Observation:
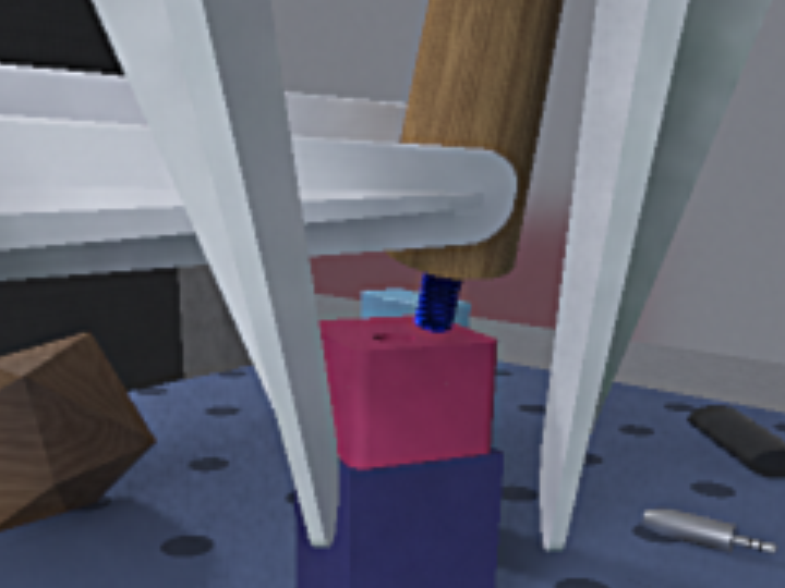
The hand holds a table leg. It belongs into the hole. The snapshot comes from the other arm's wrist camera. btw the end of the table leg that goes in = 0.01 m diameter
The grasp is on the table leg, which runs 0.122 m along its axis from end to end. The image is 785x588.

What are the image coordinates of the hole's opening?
(394, 337)

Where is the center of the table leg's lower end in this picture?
(433, 324)

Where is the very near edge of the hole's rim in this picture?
(393, 341)

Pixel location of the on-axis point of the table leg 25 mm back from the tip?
(452, 226)

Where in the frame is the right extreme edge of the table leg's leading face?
(452, 327)

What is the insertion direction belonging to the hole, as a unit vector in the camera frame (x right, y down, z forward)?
[-0.03, 0.95, 0.32]

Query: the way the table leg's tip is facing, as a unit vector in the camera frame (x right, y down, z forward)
[-0.15, 0.82, 0.56]

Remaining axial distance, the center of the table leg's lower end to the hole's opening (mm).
4.7 mm

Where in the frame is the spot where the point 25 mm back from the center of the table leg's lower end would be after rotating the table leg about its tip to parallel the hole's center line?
(437, 219)

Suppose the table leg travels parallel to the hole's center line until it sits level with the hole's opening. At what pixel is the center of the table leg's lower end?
(432, 343)

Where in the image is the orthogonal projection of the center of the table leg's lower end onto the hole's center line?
(394, 319)

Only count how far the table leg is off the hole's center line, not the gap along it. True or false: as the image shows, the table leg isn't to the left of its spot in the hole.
True

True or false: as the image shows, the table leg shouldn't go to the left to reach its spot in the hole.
False

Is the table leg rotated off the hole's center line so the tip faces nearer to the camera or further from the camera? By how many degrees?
15.3 degrees further

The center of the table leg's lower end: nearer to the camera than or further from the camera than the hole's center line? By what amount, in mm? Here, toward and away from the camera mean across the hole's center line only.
Unclear from this view: probably between 21.0 mm nearer and 3.0 mm nearer. A closer look or another angle would help.
